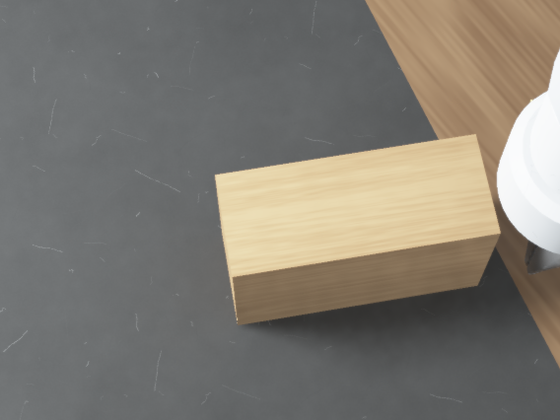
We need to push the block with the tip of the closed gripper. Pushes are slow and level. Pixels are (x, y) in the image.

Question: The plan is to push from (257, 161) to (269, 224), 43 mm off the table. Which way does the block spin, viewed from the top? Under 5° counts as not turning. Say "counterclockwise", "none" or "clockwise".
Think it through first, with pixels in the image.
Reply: In the image, it goes mostly down.
The center of mass is at (352, 233). Projected to the push's height, it's at (353, 227).
The push's line passes left of the center of mass.
Pushing down, left of the center of mass, turns it counterclockwise.
Answer: counterclockwise
